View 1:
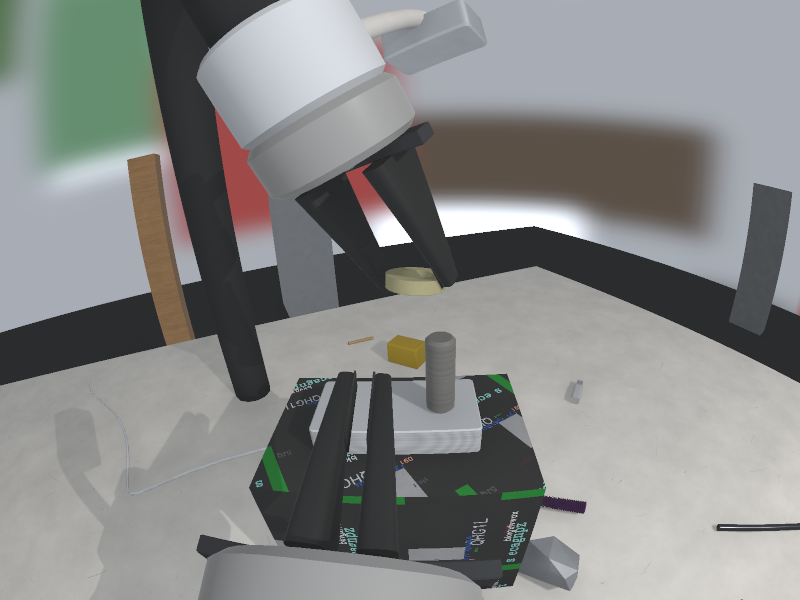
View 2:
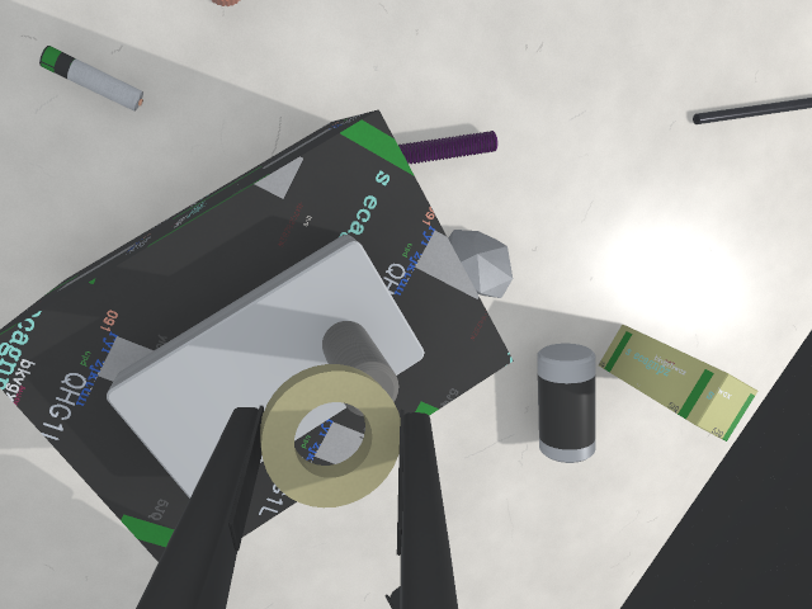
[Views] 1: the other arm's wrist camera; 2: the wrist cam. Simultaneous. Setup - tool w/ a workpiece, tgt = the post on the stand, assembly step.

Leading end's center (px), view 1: (415, 287)
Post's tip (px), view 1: (440, 336)
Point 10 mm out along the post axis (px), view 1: (440, 319)
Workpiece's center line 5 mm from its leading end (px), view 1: (415, 278)
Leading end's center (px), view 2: (328, 429)
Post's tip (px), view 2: (371, 391)
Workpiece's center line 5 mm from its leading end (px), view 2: (332, 436)
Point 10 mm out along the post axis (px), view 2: (379, 405)
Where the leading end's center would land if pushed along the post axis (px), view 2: (316, 390)
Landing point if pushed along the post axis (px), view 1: (417, 329)

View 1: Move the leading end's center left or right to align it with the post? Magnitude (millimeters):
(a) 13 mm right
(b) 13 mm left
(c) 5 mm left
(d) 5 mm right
a

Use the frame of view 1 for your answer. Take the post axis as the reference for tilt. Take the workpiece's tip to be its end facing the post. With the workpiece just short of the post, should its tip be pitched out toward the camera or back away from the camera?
Back away from the camera

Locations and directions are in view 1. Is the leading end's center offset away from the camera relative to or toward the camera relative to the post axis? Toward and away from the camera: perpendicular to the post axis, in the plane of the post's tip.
Away

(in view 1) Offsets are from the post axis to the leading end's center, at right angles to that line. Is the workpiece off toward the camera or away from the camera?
away from the camera

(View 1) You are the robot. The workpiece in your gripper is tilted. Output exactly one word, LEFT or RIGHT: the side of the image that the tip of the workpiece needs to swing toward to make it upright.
RIGHT

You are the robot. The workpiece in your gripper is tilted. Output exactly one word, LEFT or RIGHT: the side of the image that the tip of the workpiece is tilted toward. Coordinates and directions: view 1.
LEFT

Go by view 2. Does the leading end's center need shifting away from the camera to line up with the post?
Yes

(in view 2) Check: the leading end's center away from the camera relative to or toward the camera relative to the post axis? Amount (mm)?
Toward, 7 mm
